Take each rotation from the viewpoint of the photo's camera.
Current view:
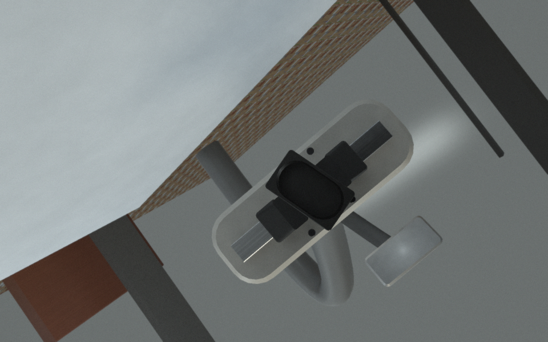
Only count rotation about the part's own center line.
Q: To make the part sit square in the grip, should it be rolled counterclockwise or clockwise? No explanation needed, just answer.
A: Clockwise

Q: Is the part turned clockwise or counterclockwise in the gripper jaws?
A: Counterclockwise
